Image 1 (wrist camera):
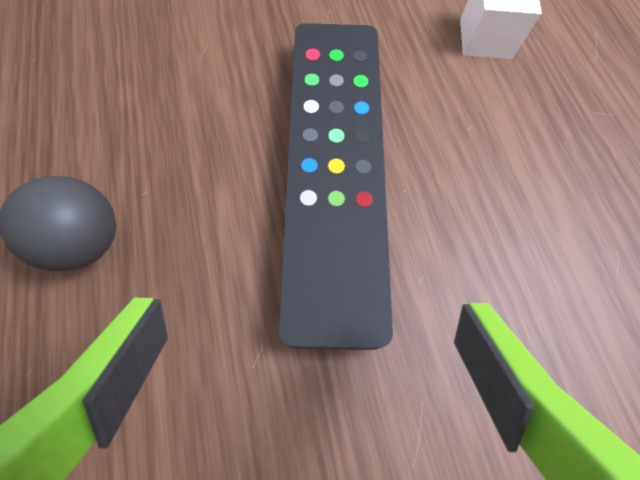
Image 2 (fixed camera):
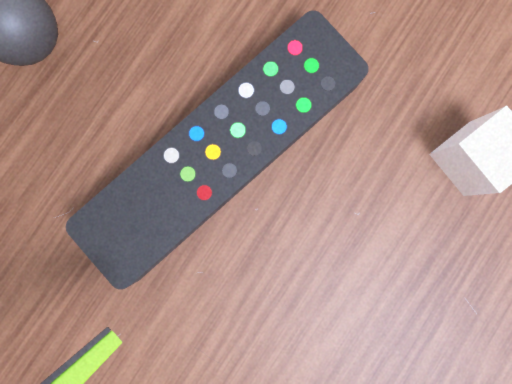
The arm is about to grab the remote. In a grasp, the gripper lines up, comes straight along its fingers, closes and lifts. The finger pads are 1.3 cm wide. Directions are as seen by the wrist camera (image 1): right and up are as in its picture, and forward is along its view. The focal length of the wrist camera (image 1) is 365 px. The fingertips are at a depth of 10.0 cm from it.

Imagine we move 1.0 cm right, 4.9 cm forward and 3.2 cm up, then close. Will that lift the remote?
No

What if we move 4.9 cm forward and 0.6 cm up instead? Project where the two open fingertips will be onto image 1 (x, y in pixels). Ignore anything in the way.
(216, 278) and (412, 281)

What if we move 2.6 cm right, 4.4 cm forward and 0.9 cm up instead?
(278, 272) and (480, 276)

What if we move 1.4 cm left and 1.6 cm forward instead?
(141, 308) and (395, 312)

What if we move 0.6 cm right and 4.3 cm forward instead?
(227, 294) and (431, 297)

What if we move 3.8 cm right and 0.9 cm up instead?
(303, 286) and (593, 291)

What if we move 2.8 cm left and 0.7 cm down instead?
(63, 345) and (356, 349)
